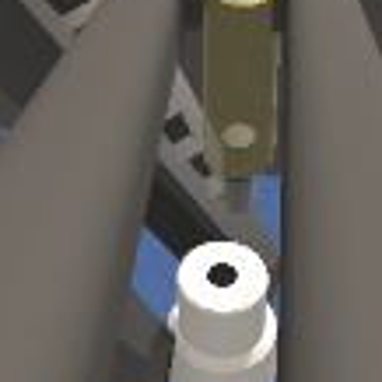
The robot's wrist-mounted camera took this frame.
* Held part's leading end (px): x=237, y=203
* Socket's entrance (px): x=222, y=275
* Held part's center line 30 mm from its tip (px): x=240, y=24
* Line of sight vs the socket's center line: 38.1°
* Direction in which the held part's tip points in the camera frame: [0.02, 0.77, 0.63]
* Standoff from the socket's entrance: 15 mm
